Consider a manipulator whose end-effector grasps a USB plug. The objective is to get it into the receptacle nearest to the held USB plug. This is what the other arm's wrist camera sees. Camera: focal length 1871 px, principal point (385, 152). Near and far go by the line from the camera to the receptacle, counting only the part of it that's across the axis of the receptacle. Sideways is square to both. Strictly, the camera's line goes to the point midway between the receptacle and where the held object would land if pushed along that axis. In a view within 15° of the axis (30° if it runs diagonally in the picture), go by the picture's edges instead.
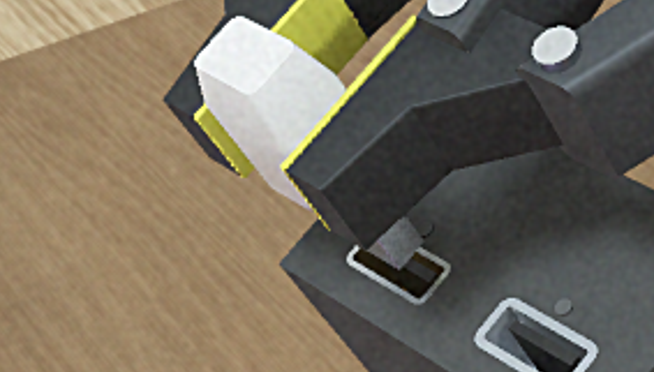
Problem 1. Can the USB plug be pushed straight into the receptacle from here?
Yes. It's lined up and straight, so guide it straight in.

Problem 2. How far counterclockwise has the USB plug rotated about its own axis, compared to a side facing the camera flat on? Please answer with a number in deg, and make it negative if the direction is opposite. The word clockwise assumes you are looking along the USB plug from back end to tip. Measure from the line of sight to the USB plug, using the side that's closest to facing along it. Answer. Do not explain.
17

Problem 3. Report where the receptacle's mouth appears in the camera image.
(397, 263)

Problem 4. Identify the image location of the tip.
(378, 236)

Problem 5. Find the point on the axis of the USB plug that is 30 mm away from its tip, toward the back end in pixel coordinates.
(260, 77)

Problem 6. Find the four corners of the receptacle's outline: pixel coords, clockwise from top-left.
(376, 228), (446, 268), (420, 300), (350, 258)

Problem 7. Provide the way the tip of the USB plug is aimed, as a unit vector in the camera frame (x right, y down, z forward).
[0.40, 0.58, 0.71]

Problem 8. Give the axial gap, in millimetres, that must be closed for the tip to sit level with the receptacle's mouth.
5.7 mm

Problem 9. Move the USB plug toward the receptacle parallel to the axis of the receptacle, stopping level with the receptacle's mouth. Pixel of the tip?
(398, 262)
